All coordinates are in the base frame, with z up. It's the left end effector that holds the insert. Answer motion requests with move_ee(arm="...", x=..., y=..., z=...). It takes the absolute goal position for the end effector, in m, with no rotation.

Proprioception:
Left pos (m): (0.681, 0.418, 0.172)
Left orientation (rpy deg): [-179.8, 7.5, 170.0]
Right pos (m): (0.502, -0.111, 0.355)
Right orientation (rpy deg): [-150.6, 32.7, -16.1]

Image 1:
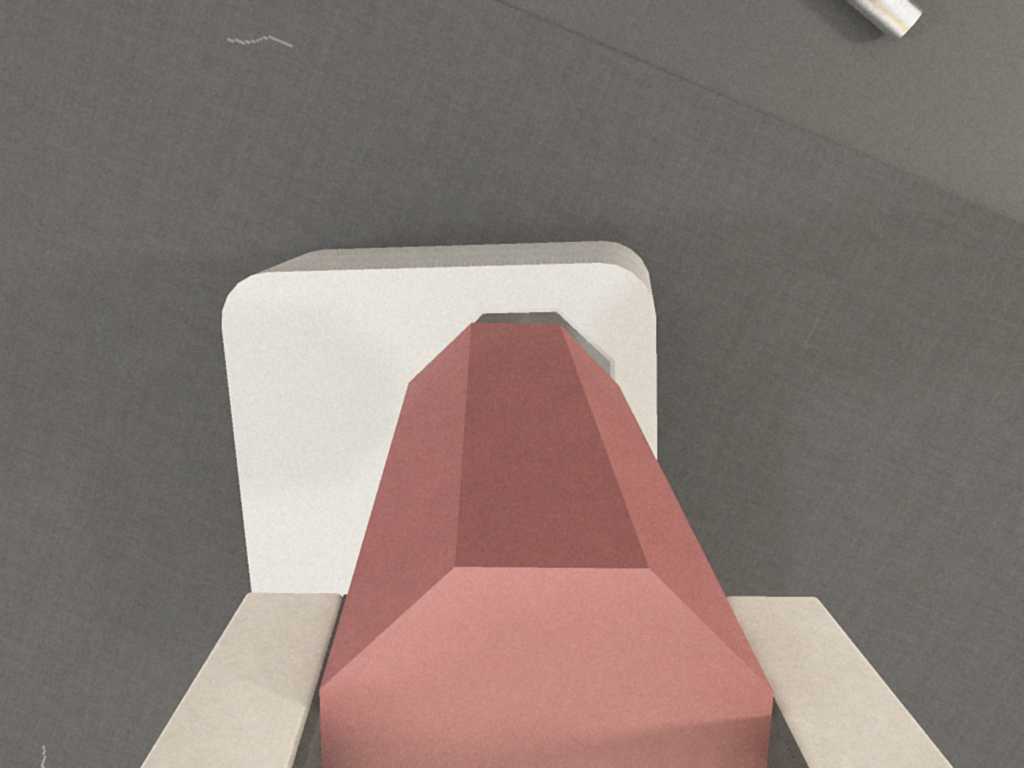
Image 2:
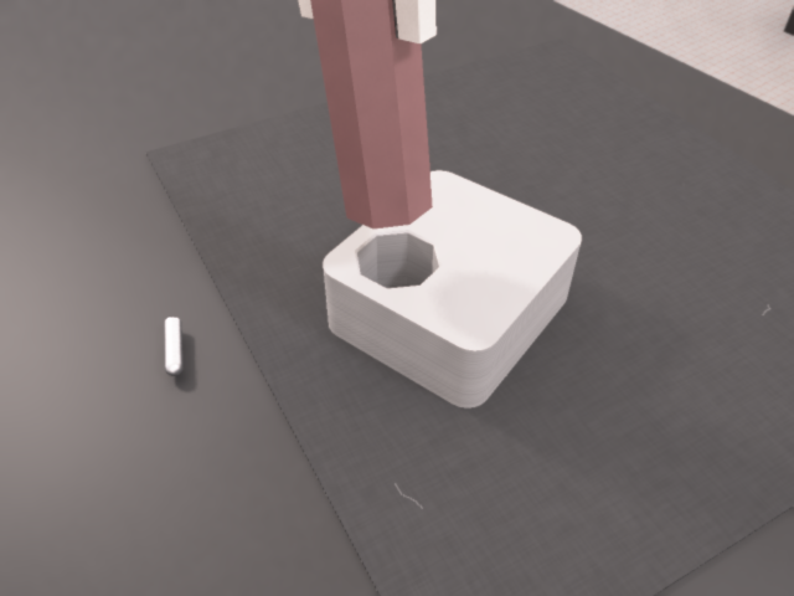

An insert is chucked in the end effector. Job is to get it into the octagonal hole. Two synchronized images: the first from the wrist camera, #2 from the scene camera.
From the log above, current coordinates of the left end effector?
(0.681, 0.418, 0.172)
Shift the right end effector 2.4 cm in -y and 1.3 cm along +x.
move_ee(arm="right", x=0.515, y=-0.135, z=0.355)
